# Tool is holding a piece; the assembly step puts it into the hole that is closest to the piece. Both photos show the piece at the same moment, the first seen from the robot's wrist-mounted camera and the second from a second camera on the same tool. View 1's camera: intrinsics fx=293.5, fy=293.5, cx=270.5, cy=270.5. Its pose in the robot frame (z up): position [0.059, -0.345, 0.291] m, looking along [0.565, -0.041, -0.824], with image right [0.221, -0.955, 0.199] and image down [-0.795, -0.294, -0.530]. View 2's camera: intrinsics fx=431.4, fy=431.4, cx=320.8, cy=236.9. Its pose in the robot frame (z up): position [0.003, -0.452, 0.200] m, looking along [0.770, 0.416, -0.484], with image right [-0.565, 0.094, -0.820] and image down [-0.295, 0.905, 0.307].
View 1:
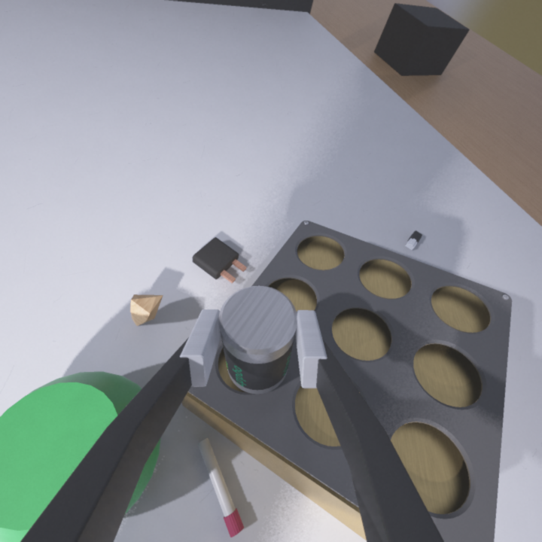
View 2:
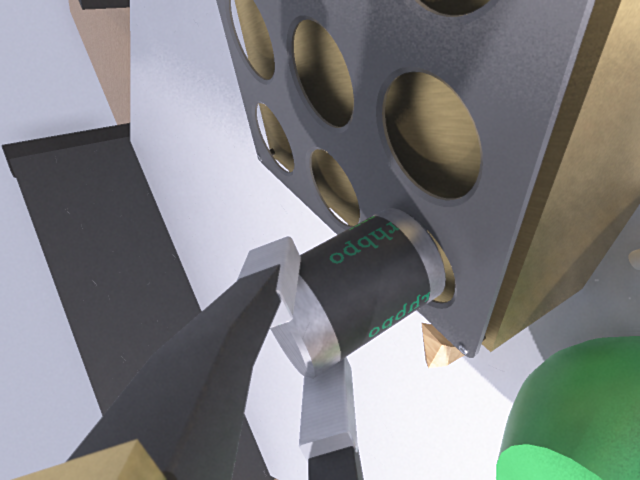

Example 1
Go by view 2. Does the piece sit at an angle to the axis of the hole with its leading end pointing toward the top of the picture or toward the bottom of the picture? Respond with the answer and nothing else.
down
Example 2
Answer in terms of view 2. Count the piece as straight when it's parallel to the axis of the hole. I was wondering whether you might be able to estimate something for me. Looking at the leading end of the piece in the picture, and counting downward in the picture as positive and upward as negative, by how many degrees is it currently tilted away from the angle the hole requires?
+2°
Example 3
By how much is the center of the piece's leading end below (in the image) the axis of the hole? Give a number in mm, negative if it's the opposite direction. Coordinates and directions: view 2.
-3.8
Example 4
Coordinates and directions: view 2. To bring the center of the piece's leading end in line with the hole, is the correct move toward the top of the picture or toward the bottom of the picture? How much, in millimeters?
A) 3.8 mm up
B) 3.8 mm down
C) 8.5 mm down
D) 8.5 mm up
B
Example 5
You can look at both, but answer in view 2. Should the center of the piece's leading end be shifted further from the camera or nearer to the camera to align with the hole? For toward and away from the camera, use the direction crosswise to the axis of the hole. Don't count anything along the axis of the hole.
further
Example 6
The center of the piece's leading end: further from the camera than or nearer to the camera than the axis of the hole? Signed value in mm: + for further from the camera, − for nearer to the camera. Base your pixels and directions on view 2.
-6.5
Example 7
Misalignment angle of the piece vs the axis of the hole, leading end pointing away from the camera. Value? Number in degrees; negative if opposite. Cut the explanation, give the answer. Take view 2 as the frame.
1
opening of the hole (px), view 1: (249, 359)
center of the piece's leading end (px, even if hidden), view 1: (257, 363)
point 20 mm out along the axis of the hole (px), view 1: (247, 347)
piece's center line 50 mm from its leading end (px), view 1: (258, 330)
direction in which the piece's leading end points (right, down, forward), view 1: [-0.04, 0.64, 0.77]
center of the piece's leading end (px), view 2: (411, 251)
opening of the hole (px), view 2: (413, 260)
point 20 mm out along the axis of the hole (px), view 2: (379, 283)
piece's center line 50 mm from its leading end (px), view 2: (315, 308)
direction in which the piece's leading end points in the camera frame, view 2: [0.83, -0.44, 0.34]
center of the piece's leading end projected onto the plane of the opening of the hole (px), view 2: (414, 249)
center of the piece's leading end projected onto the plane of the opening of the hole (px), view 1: (258, 364)
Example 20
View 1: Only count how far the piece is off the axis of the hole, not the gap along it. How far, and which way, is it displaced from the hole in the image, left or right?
5.8 mm right
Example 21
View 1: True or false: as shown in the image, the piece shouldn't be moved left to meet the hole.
False
